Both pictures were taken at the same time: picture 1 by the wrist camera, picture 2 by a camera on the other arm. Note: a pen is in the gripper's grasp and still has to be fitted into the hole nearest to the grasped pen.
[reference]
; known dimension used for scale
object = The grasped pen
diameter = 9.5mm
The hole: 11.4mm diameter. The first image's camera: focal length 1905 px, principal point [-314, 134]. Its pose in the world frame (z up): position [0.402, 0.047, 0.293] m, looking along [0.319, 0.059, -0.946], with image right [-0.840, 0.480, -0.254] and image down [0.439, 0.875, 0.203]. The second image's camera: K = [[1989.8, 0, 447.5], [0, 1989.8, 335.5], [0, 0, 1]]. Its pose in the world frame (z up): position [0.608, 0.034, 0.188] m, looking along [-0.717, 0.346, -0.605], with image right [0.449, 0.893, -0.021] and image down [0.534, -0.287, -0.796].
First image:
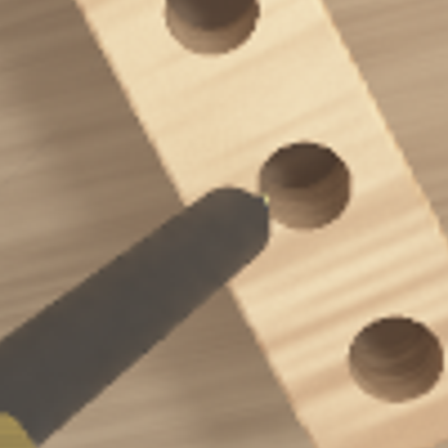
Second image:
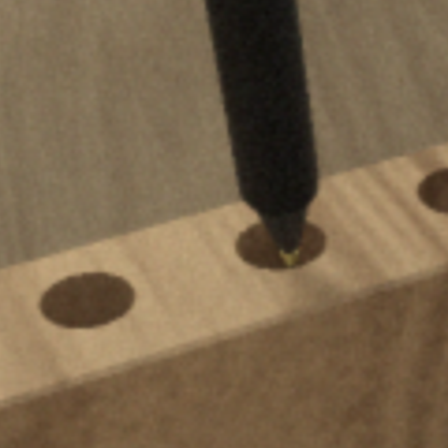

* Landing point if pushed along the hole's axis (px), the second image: [291, 265]
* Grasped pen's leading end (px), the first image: [264, 199]
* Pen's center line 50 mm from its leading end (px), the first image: [135, 300]
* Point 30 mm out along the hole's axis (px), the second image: [262, 27]
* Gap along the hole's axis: 0.3 mm
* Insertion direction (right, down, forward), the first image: [0.25, -0.20, 0.95]

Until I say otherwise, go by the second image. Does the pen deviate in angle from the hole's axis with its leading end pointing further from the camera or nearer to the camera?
Further
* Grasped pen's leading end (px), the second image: [291, 263]
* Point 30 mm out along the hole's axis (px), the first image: [318, 248]

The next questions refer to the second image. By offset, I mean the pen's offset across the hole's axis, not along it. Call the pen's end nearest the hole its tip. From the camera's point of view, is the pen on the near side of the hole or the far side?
The near side.

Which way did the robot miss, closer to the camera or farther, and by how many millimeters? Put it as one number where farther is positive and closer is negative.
-4.9 mm
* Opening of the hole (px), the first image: [304, 186]
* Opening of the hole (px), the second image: [281, 243]

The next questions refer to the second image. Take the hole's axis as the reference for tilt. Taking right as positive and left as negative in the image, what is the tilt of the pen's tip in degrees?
3°

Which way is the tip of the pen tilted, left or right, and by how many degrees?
Right, 3 degrees
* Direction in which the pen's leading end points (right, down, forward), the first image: [0.52, -0.18, 0.83]
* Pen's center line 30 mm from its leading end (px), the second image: [265, 94]
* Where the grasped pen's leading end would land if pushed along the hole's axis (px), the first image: [264, 198]

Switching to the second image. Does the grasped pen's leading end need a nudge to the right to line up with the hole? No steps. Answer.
No

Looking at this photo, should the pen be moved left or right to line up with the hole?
It should be moved left.
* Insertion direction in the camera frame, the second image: [0.02, 0.80, 0.61]
